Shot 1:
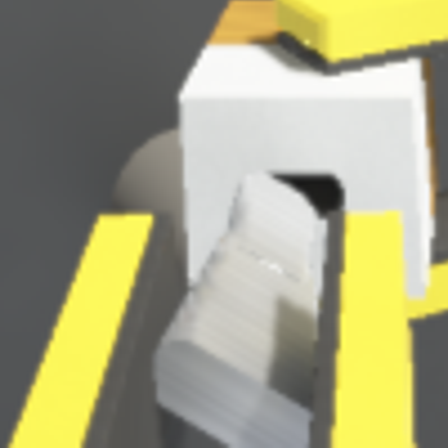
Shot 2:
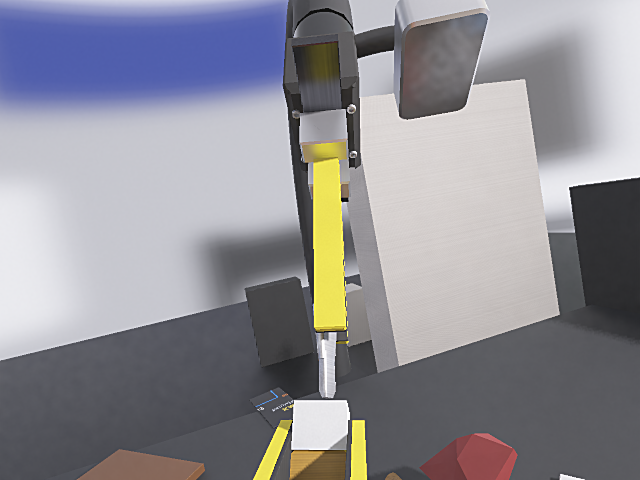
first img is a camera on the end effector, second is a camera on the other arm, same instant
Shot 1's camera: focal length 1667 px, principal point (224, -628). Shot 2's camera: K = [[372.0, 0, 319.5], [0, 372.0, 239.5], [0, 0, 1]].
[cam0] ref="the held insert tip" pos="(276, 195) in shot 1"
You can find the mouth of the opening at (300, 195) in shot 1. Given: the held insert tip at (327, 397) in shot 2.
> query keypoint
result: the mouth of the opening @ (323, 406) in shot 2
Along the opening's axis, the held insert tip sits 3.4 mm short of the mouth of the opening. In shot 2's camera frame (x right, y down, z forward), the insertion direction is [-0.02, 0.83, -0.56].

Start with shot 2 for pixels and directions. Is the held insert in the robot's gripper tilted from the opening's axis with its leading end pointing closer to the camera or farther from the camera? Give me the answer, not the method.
farther
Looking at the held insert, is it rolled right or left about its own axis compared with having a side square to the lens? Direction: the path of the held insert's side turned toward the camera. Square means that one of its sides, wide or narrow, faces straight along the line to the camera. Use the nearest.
left
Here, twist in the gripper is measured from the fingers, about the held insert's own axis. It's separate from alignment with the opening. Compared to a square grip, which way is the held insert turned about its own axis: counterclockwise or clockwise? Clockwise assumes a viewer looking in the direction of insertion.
clockwise
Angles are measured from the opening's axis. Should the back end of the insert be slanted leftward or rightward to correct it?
It should be slanted rightward.
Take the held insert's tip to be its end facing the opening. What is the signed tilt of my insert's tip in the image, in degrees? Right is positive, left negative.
2°
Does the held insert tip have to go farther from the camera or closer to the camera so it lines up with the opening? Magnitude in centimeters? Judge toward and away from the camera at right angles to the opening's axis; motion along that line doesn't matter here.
0.2 cm closer
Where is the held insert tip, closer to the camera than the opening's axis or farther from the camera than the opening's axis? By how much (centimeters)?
0.2 cm farther
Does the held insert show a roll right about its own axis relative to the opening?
no
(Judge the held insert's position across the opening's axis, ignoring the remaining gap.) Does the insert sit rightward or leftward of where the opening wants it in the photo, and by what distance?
Rightward, 2 mm
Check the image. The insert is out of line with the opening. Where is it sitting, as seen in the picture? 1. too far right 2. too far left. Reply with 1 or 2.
1
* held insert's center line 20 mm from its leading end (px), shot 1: (259, 302)
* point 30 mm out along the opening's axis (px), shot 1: (254, 355)
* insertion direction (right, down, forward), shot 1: [0.16, 0.08, 0.98]
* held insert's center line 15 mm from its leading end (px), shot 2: (326, 357)
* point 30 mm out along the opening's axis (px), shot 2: (324, 328)
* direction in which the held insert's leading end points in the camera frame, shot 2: [0.01, 0.86, -0.51]
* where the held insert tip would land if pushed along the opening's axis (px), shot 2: (327, 407)
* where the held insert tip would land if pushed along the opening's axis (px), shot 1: (281, 180)
